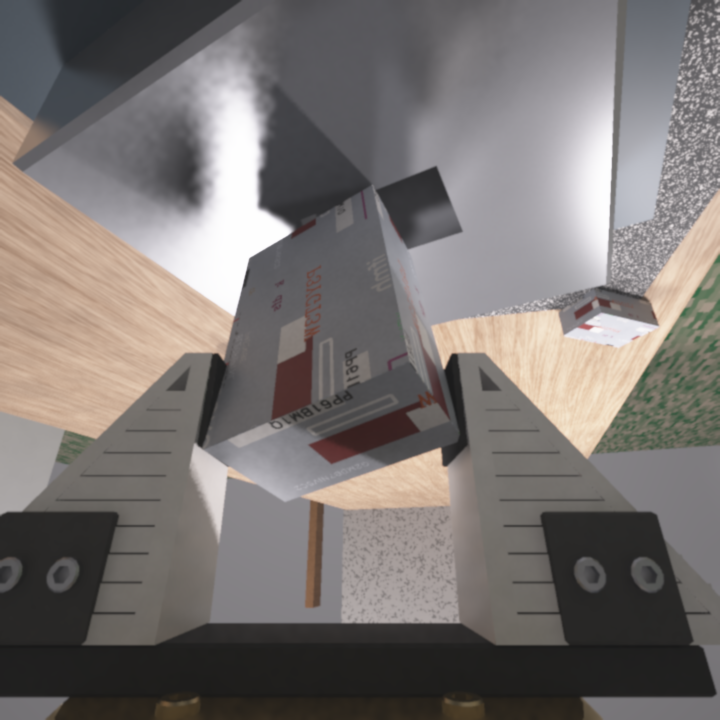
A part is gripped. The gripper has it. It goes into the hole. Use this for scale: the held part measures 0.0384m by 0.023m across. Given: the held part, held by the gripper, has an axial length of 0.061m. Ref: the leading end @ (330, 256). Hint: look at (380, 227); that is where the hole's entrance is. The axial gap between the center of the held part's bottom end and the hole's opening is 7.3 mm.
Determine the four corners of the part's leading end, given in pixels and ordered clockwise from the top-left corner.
(248, 257), (372, 184), (411, 255), (297, 313)
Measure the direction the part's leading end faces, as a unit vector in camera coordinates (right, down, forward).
[-0.06, -0.70, 0.71]
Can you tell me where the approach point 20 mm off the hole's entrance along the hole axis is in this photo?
(382, 286)
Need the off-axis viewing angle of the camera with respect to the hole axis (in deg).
47°
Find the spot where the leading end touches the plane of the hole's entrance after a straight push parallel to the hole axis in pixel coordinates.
(331, 236)
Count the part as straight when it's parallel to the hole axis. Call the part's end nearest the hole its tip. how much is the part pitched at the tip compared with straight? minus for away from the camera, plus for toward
-20°
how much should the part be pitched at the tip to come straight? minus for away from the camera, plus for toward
+20°
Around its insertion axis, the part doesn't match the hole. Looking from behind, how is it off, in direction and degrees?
Counter-clockwise by 2°
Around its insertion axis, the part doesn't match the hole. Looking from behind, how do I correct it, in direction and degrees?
Clockwise by 2°
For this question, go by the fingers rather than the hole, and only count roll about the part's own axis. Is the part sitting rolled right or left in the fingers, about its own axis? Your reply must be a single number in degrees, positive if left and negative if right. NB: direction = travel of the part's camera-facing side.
29
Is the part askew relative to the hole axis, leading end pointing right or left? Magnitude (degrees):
left, 3°
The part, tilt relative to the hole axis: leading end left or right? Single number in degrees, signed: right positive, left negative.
-3
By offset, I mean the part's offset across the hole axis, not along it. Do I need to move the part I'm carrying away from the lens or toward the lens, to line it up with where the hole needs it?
I need to move it toward the lens.
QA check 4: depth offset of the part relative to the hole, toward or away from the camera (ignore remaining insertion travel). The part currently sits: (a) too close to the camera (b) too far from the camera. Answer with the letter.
b
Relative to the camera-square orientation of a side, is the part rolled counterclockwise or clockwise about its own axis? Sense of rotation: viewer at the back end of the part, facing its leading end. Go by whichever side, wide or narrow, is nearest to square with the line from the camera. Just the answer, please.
counterclockwise
